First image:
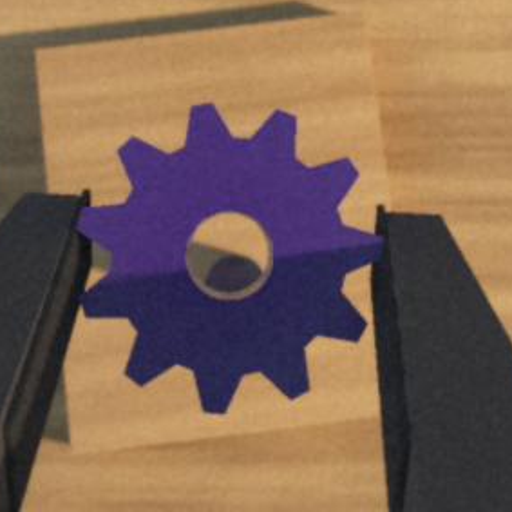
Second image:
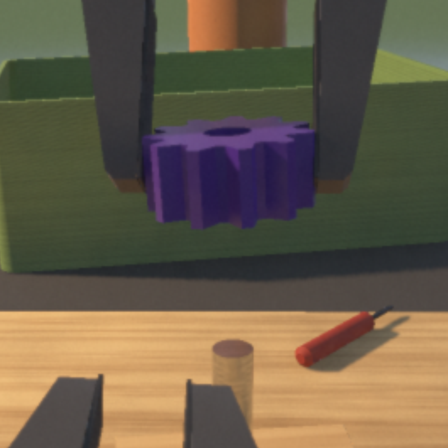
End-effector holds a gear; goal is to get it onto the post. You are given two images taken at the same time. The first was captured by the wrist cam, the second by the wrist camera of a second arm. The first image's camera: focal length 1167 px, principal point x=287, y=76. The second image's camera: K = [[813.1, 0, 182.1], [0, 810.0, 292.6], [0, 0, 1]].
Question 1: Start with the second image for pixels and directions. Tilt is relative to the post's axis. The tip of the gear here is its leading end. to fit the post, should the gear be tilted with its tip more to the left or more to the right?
left
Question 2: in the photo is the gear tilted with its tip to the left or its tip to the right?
right
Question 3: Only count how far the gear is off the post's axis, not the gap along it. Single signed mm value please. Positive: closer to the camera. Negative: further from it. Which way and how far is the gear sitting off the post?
5
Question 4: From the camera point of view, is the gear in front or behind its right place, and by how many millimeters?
In front, 5 mm
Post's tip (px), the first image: x=235, y=286
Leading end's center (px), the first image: x=228, y=252
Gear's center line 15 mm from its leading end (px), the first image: x=229, y=255
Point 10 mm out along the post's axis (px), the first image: x=233, y=288
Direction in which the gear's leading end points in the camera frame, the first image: [-0.06, 0.13, 0.99]
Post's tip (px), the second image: x=232, y=348
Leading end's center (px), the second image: x=230, y=204
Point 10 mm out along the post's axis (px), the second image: x=232, y=309
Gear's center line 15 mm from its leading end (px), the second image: x=227, y=133
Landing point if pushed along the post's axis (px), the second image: x=231, y=358
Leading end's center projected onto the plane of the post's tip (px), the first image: x=236, y=252
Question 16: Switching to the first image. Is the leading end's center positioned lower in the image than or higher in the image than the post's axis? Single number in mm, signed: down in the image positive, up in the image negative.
-5
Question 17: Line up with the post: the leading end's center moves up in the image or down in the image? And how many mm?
Down, 5 mm
